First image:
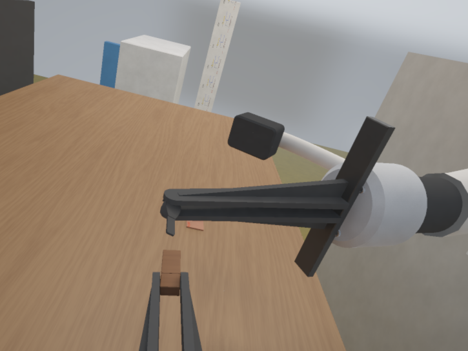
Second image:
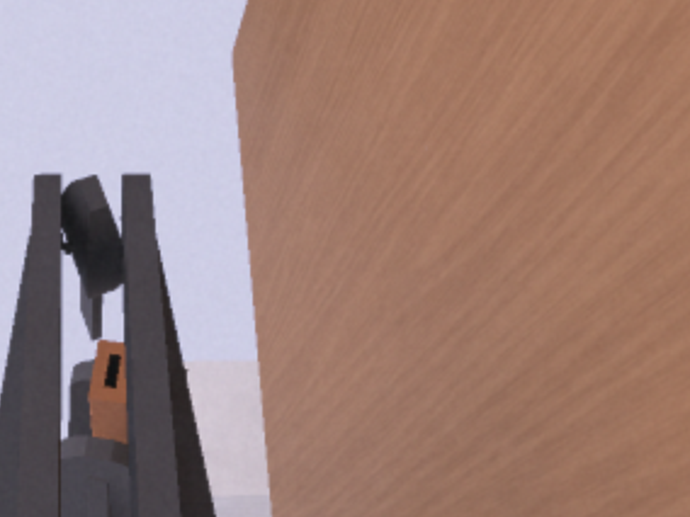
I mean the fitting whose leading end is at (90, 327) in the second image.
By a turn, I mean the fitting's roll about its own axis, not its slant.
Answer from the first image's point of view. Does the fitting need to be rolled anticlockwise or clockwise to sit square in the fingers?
anticlockwise
